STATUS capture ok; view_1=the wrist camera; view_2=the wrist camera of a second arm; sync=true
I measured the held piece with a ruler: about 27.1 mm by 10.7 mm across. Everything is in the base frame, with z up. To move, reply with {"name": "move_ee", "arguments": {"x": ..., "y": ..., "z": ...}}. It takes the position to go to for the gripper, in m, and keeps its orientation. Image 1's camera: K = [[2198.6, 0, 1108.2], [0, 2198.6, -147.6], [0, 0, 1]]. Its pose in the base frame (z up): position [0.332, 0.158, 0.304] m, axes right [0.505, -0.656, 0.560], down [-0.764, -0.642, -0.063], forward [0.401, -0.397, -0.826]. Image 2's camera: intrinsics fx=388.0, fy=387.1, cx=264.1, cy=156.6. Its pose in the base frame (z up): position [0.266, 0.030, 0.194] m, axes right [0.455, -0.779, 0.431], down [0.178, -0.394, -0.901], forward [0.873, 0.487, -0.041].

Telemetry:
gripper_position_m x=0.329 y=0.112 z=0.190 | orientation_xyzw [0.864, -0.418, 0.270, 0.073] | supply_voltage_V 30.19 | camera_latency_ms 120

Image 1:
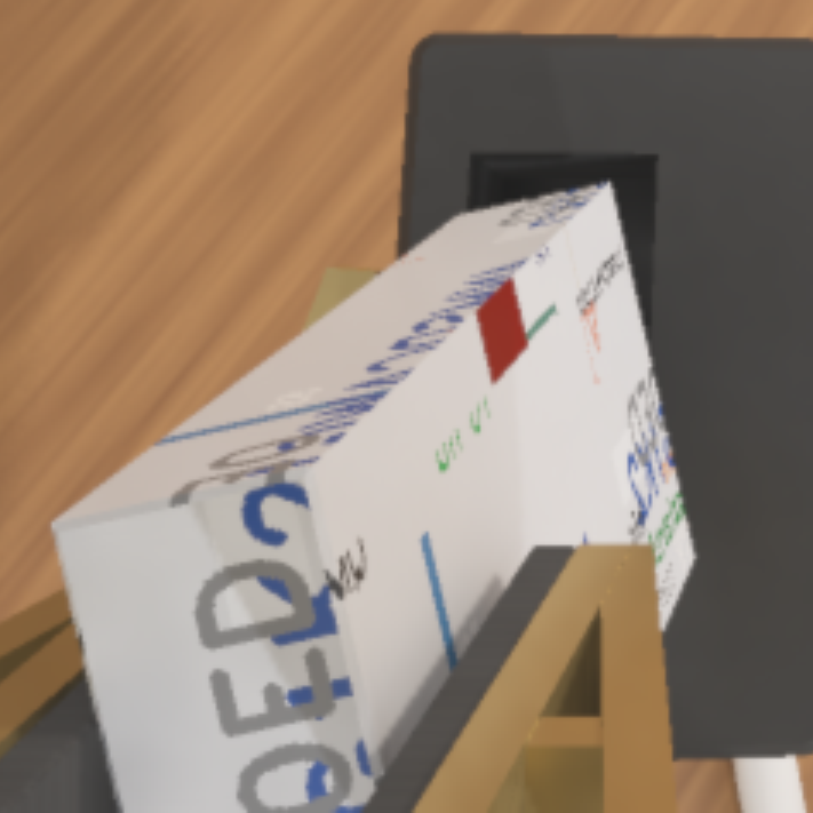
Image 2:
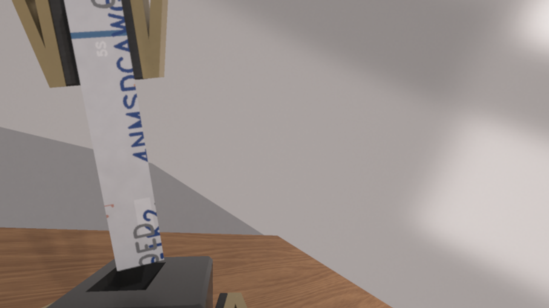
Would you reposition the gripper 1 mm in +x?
{"name": "move_ee", "arguments": {"x": 0.330, "y": 0.112, "z": 0.190}}

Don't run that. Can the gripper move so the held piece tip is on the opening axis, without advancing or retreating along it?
{"name": "move_ee", "arguments": {"x": 0.329, "y": 0.115, "z": 0.189}}
